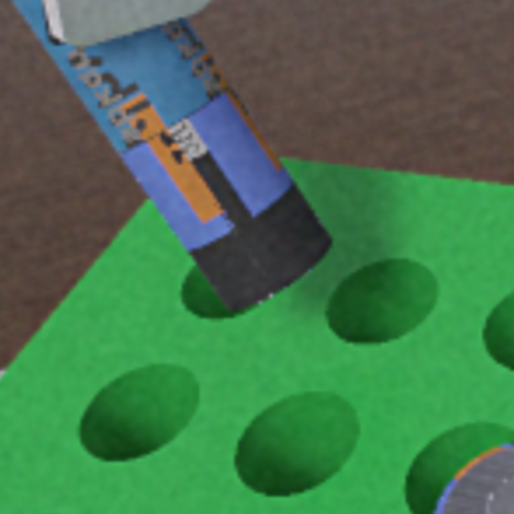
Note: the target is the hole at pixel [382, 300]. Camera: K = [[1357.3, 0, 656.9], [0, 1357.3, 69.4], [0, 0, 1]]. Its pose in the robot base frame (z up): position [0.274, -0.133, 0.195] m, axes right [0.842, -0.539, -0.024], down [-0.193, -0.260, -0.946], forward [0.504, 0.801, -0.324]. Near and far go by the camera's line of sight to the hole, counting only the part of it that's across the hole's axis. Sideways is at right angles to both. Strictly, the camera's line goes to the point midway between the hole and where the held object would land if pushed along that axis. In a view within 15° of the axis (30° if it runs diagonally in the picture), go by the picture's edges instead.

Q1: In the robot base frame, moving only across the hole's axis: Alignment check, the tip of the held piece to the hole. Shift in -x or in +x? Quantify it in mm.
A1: 9.9 mm +x
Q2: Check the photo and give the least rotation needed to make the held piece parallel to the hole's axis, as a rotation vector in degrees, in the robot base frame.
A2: [28, 6, 9]
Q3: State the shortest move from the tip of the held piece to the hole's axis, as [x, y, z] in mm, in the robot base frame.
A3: [9.9, 2.2, 3.3]
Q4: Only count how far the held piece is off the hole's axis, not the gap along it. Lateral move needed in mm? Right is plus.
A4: 9.9 mm
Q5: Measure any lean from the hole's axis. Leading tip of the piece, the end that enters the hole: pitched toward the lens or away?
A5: Toward the lens
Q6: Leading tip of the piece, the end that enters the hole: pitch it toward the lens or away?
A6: Away
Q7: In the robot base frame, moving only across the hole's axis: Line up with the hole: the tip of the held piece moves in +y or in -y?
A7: +y
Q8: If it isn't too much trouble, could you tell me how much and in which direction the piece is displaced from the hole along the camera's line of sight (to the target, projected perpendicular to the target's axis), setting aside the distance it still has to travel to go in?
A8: 4.0 mm toward the camera
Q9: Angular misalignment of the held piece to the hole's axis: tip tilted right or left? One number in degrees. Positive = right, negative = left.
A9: +11
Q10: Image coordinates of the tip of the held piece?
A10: (282, 275)
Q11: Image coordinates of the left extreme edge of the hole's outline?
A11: (327, 324)
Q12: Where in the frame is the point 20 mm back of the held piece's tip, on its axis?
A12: (186, 135)
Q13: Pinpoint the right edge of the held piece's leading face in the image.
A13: (334, 241)
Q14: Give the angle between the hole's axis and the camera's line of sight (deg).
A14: 46
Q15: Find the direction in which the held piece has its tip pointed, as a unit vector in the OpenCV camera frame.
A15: [0.48, 0.84, 0.23]
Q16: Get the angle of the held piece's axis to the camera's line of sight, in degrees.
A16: 78
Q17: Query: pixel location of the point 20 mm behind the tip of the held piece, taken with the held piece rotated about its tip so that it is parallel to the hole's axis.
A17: (227, 149)
